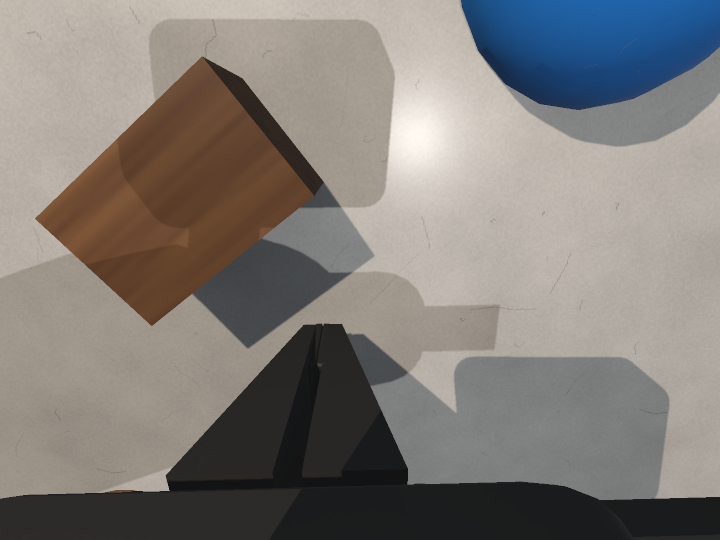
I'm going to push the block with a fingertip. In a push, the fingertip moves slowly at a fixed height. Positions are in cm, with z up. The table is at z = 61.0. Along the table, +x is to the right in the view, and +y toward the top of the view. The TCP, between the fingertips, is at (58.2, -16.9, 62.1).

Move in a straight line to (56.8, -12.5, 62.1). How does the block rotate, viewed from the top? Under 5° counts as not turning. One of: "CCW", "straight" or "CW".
CCW

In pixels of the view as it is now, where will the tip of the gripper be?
(261, 190)

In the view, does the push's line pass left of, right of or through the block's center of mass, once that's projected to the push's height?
Right of it

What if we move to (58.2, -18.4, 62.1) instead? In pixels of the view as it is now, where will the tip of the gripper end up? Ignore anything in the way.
(325, 385)
